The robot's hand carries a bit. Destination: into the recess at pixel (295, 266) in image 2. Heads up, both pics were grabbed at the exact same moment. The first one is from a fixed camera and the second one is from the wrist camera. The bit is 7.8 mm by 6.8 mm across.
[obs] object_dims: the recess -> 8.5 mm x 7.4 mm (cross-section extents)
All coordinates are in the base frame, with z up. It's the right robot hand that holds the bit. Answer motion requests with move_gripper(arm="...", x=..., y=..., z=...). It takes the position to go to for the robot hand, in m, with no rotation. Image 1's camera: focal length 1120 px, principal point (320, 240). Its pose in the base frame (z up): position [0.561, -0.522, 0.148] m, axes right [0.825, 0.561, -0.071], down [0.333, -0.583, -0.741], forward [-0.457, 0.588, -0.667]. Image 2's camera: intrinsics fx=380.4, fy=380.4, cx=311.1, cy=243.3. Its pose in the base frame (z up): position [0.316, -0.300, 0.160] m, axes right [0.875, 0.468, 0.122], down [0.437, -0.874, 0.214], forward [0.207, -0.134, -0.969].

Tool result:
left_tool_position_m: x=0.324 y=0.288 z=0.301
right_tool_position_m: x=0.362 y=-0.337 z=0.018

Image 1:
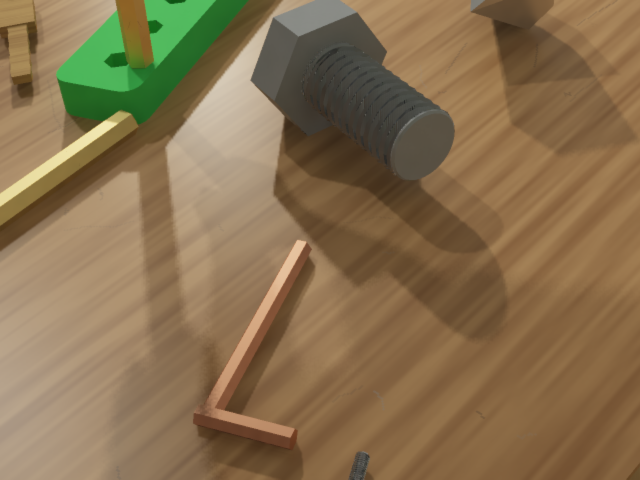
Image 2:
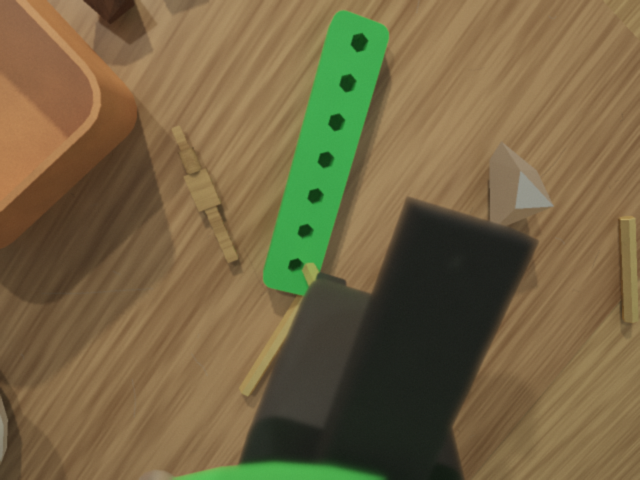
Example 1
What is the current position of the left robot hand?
x=0.324 y=0.288 z=0.301
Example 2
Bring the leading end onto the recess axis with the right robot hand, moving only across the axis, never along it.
move_gripper(arm="right", x=0.355, y=-0.339, z=0.018)
